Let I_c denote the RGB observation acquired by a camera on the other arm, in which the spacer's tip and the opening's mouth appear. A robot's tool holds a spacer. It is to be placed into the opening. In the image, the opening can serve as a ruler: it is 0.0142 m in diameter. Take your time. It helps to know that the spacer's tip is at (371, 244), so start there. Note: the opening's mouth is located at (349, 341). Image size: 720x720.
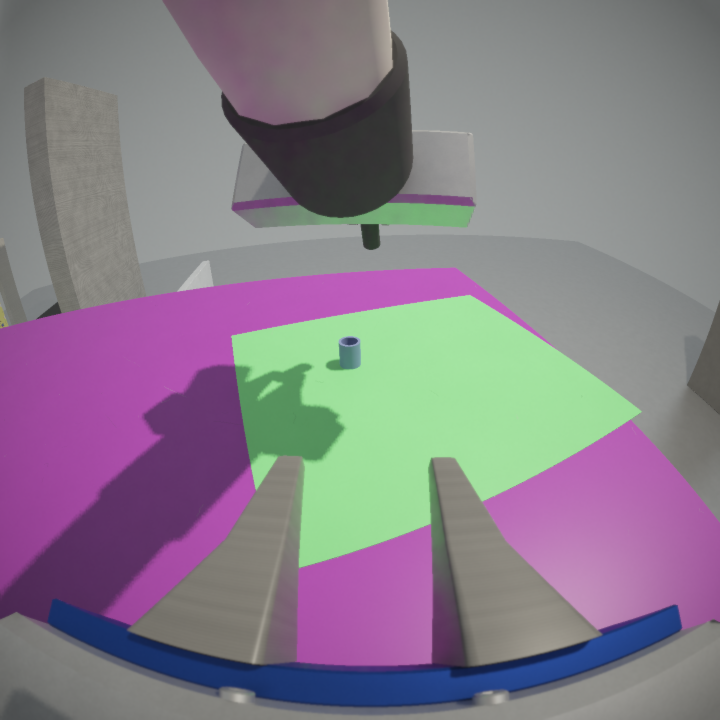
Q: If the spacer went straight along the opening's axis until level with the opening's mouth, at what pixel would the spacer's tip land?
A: (372, 339)
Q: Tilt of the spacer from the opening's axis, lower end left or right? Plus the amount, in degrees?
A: 5.4 deg right
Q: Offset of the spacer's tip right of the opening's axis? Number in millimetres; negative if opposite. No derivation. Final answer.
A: 19.0
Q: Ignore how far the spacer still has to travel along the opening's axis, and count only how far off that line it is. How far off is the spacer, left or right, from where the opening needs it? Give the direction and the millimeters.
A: 19.0 mm right
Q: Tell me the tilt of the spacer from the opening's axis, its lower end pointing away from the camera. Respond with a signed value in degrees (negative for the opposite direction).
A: 29.3
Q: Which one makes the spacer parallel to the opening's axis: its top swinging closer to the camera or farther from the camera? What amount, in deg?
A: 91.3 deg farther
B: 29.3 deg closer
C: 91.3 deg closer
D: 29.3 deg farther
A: D
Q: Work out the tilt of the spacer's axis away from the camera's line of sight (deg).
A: 47.8
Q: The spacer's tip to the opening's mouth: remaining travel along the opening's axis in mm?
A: 81.2 mm
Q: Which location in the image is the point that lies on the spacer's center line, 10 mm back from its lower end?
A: (370, 234)
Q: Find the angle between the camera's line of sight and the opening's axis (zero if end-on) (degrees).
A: 61.7
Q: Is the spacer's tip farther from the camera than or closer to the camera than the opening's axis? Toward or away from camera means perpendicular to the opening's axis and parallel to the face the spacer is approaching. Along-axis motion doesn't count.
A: Farther
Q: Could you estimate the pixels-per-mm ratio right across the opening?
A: 1.2
